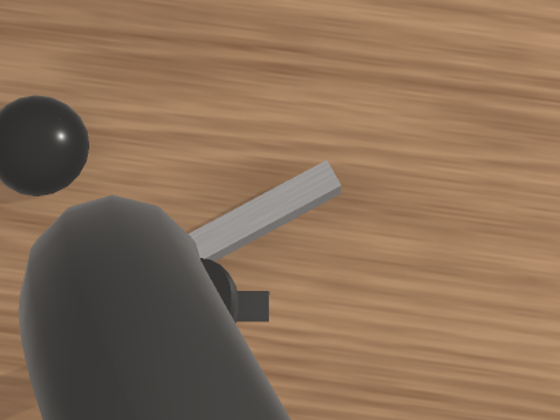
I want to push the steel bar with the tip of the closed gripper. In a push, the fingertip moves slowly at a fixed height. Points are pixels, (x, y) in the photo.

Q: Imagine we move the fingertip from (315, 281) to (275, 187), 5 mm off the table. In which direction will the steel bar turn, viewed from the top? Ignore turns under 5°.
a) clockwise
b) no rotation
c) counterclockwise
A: c
